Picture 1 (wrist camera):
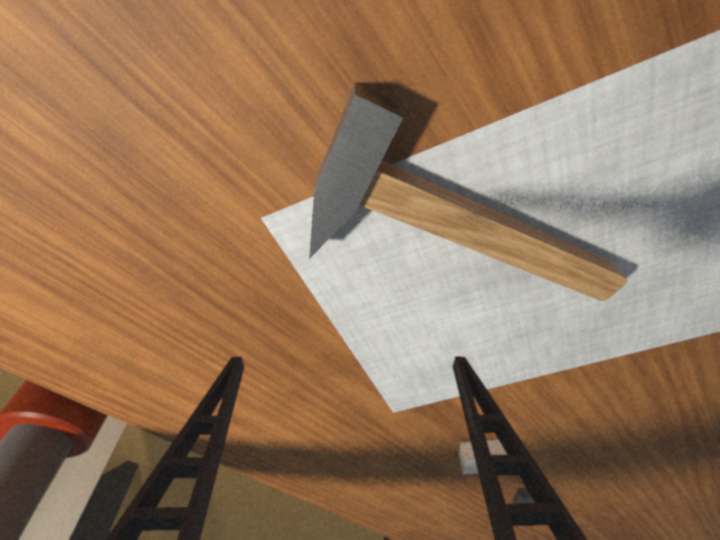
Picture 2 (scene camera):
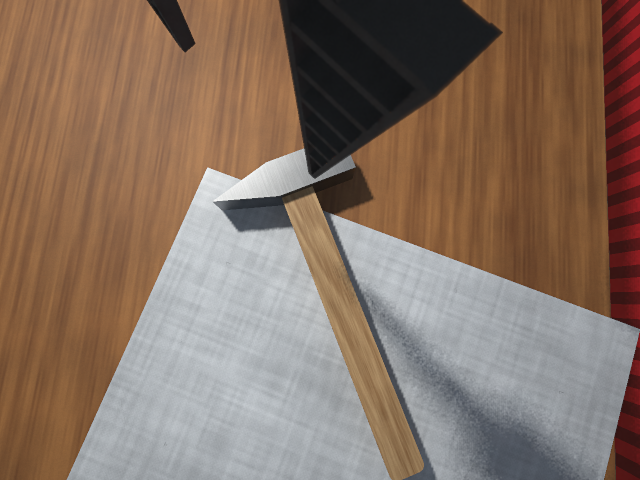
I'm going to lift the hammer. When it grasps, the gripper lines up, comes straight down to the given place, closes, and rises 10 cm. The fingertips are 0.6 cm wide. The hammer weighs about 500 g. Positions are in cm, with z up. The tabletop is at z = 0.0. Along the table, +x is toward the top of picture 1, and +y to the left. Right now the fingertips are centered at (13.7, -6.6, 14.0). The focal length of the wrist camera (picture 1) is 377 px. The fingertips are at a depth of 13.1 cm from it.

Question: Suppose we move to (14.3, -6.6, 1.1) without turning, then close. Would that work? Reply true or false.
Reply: false

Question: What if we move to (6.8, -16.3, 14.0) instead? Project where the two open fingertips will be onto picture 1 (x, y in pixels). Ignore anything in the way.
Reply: (481, 454) and (636, 453)

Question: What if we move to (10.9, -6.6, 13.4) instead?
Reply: (260, 394) and (439, 393)

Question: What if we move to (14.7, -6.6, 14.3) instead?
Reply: (233, 351) and (459, 351)

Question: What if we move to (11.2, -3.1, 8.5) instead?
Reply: (205, 305) and (351, 306)
